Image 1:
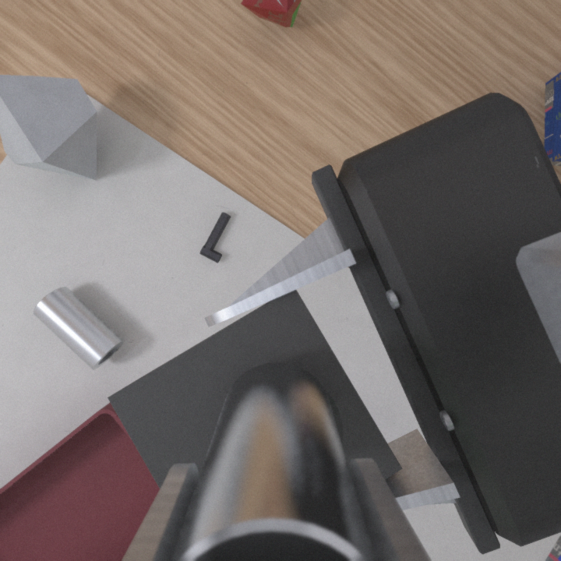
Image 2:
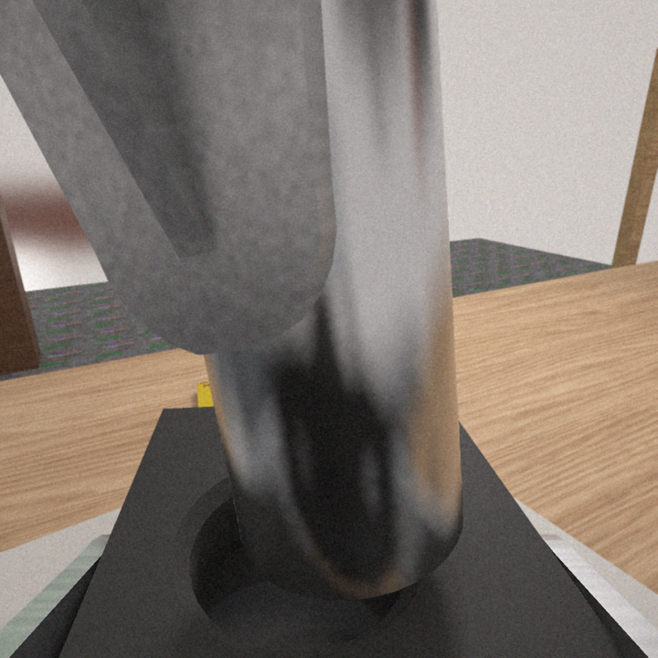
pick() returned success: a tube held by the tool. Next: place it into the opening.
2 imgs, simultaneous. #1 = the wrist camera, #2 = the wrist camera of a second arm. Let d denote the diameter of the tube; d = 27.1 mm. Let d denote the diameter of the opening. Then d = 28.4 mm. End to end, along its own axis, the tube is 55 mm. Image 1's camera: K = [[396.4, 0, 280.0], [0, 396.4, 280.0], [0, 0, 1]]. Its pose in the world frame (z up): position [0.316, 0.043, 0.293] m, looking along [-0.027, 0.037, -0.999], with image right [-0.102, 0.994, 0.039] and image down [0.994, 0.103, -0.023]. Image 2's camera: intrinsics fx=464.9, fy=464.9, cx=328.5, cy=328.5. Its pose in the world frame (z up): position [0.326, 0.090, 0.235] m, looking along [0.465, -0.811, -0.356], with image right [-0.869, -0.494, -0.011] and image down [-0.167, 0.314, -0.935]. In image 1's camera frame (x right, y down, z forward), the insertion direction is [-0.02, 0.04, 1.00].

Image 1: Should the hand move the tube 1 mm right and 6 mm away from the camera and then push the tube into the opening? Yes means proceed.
No. Swing the tube's rear end 2° right and 9° toward the camera, pivoting on its tip. Then make that move, and slide it straight in.
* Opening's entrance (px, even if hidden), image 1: (281, 433)
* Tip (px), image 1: (277, 414)
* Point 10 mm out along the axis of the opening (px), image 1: (282, 447)
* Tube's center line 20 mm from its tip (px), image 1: (276, 459)
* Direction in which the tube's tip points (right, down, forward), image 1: [0.00, -0.11, 0.99]
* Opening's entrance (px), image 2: (300, 533)
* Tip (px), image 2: (350, 509)
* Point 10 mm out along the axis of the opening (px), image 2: (299, 469)
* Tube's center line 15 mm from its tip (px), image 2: (336, 399)
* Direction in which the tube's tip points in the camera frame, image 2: [0.12, 0.96, 0.27]
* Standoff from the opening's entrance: 5 mm
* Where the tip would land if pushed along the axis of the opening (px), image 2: (349, 541)
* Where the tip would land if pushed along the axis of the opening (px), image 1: (276, 408)
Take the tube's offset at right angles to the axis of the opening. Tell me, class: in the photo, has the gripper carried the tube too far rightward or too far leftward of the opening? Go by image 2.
It has carried it too far rightward.
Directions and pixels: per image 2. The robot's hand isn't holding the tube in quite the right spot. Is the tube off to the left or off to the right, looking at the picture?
It's off to the right.
